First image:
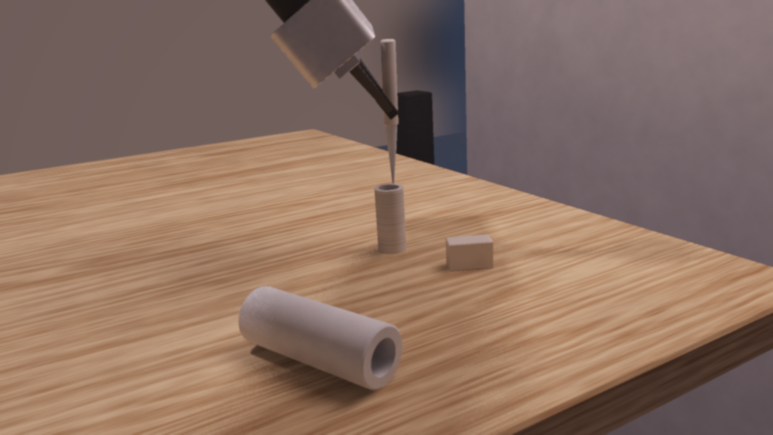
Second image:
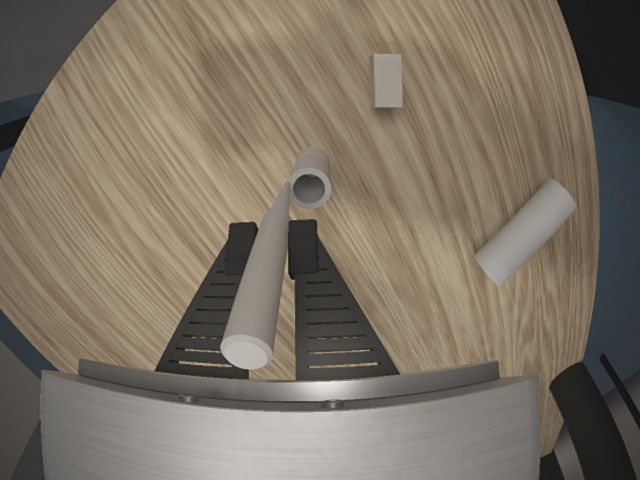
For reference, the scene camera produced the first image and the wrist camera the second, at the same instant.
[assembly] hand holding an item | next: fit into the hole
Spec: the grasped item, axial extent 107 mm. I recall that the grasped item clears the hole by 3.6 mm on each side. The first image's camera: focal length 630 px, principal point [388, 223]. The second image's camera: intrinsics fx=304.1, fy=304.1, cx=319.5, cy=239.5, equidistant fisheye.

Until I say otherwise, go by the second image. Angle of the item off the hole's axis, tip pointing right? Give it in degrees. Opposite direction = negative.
-2
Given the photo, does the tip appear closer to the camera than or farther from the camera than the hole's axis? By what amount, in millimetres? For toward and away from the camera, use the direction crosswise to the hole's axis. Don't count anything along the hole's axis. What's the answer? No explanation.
0.8 mm closer
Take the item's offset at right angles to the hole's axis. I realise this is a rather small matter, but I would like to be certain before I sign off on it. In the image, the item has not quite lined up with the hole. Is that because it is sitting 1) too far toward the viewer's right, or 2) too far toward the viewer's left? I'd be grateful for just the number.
2
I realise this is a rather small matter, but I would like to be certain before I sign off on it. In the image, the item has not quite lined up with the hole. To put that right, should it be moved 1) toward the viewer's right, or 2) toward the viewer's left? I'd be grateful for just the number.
1
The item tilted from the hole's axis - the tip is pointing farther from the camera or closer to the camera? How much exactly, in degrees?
1 degree farther
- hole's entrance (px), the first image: [388, 187]
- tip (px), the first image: [393, 183]
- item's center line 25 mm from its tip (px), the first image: [392, 151]
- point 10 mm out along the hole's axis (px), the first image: [388, 174]
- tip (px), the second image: [287, 182]
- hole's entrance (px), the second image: [309, 189]
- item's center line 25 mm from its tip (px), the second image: [282, 200]
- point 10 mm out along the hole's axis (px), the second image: [307, 196]
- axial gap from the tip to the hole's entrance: 0.2 mm
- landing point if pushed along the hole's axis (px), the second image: [287, 182]
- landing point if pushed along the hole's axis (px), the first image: [393, 183]
